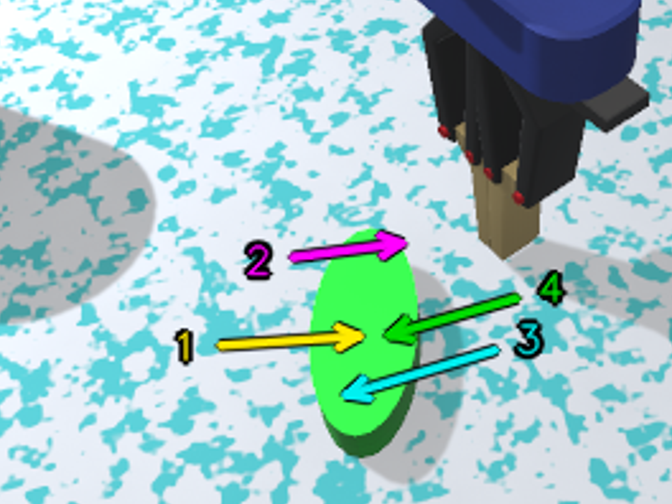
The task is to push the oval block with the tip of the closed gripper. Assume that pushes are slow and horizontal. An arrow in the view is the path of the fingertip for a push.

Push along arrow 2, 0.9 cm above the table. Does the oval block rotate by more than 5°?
Yes.
